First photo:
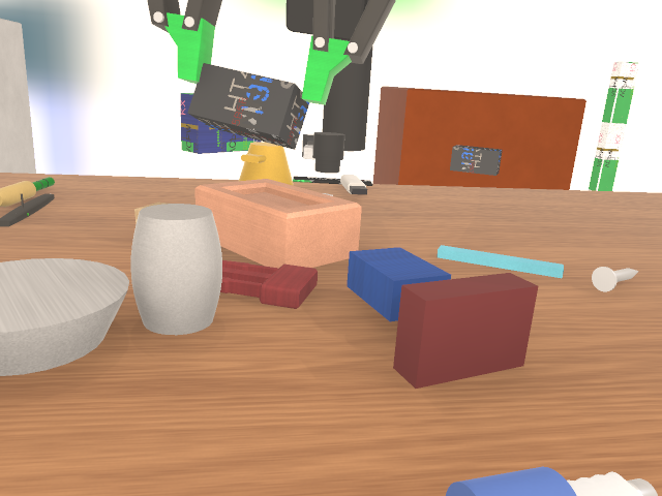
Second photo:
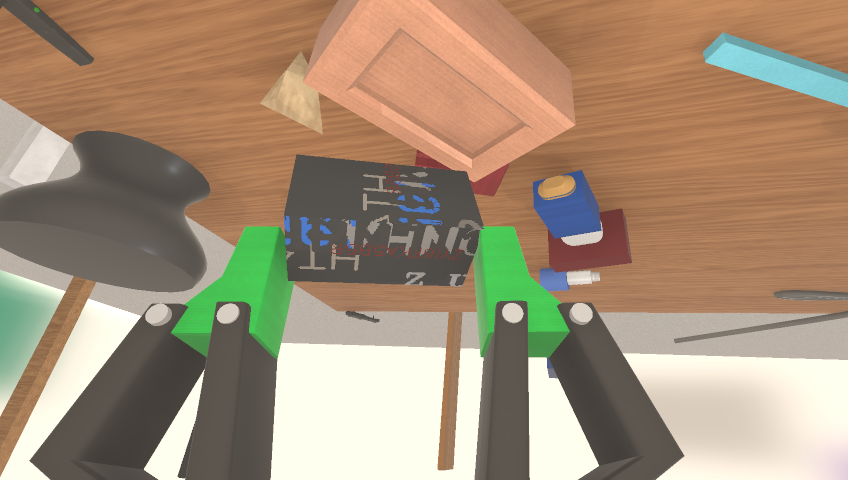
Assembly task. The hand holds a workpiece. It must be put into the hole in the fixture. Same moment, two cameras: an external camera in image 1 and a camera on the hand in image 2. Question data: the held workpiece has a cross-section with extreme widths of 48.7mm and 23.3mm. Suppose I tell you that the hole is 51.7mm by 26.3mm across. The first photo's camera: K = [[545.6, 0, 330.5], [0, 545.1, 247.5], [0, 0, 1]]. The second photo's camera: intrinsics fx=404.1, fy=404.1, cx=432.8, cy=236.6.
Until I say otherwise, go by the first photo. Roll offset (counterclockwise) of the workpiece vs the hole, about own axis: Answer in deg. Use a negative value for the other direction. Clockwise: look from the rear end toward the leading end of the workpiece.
27
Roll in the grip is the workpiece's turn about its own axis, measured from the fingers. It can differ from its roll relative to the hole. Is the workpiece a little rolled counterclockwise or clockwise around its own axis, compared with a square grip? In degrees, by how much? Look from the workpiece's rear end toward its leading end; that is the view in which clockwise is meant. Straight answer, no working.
Clockwise, 11 degrees
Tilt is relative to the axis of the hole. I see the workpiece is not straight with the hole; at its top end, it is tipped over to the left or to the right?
It is tipped to the right.
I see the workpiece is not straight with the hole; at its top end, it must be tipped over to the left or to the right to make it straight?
It must be tipped to the left.
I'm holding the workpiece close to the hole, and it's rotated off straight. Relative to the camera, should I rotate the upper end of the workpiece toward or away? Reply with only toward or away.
toward
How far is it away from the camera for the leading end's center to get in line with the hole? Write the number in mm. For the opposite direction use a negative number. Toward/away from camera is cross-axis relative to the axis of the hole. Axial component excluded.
1.1
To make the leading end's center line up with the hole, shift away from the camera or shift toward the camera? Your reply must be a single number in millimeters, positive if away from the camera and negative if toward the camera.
1.1
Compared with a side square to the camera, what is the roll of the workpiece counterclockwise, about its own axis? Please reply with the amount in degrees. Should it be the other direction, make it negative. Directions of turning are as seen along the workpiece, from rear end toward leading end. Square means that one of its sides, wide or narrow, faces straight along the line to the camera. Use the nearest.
-28
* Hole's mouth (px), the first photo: [275, 194]
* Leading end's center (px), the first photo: [242, 131]
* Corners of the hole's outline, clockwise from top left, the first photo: [225, 187], [265, 183], [329, 201], [288, 207]
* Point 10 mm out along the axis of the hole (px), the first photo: [276, 174]
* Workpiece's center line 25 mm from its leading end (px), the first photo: [257, 82]
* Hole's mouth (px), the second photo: [442, 111]
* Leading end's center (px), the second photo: [381, 195]
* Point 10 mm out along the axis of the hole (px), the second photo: [440, 135]
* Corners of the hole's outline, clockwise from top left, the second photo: [401, 36], [526, 130], [472, 163], [353, 91]
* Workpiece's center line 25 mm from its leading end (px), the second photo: [384, 254]
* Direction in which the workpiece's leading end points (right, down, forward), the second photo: [-0.12, -0.70, 0.70]
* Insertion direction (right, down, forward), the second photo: [0.09, -0.89, 0.45]
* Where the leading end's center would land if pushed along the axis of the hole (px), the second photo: [394, 119]
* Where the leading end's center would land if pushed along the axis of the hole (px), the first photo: [241, 193]
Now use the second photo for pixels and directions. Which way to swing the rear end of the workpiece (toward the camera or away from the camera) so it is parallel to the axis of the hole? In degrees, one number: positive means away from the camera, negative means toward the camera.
20
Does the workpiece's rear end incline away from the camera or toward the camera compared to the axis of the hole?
Toward
